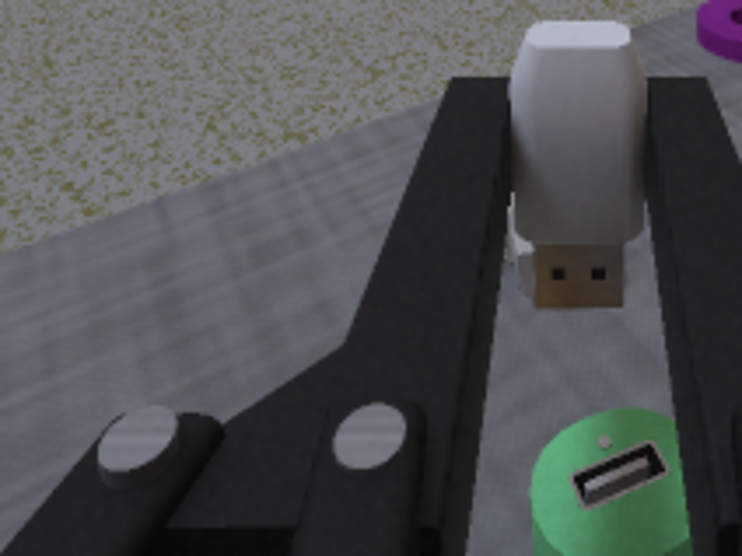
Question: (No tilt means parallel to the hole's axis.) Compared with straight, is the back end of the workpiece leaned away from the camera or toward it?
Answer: Toward the camera
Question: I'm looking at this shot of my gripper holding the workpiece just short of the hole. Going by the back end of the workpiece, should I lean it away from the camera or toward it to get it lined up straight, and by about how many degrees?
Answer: Away from the camera, 3°
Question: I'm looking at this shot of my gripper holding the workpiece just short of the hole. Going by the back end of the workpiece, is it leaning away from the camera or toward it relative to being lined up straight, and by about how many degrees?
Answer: Toward the camera, 3°
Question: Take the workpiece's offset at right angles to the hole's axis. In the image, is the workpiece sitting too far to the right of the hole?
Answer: No
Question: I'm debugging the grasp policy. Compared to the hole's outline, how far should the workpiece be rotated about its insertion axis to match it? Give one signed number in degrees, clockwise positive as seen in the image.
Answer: -22°
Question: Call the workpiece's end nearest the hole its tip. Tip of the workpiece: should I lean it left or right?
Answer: Right.
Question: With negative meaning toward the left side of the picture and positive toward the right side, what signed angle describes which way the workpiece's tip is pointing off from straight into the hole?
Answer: -2°
